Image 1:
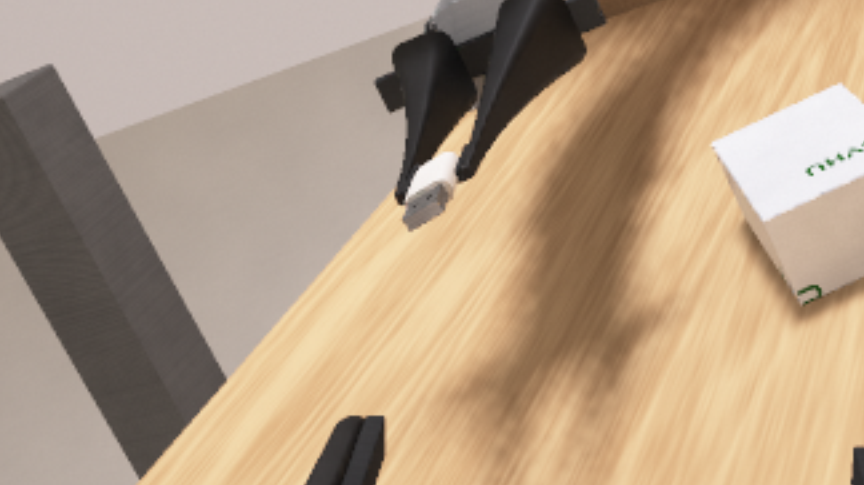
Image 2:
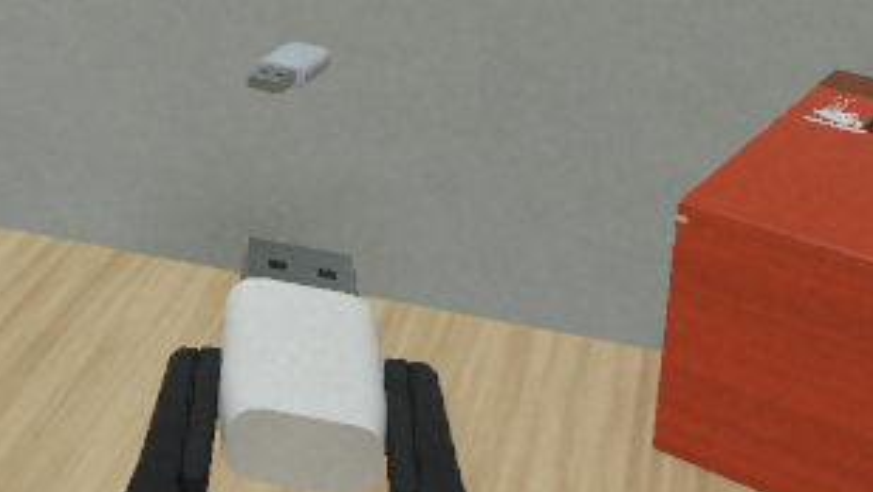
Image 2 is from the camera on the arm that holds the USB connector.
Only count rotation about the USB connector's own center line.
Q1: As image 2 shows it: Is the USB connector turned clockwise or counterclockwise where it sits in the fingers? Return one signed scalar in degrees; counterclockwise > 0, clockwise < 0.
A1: -9
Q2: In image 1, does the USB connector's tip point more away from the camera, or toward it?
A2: toward
